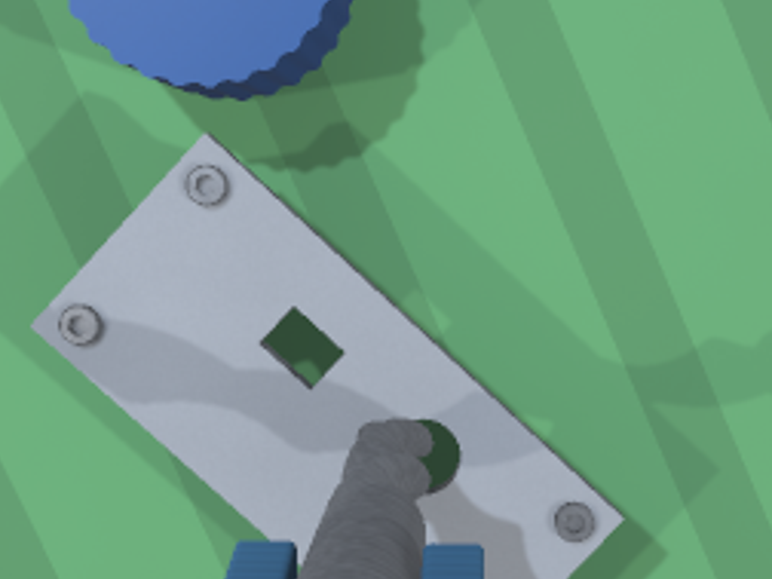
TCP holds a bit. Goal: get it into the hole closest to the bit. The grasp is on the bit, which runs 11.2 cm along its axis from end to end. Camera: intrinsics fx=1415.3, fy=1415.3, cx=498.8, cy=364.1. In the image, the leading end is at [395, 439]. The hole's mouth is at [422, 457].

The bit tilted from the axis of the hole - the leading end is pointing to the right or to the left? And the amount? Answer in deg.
0°
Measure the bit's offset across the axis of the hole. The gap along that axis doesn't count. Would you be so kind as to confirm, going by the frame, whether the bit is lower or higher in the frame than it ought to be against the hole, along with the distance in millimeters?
Higher, 2.7 mm
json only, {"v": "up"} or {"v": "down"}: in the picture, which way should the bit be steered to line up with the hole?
{"v": "down"}
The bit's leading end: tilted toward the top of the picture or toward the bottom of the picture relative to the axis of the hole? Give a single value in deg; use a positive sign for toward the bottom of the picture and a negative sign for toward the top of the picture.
1
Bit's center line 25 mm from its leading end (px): [388, 470]
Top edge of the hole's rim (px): [421, 418]
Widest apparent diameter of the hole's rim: 78 px
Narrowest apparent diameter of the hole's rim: 76 px
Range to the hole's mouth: 21.7 cm
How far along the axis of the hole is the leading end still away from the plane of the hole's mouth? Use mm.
Hard to tell from nearly end-on: roughly 0 to 19 mm. A look from the side would help.
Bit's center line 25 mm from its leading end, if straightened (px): [387, 472]
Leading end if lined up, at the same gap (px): [422, 457]
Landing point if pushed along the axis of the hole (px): [395, 439]
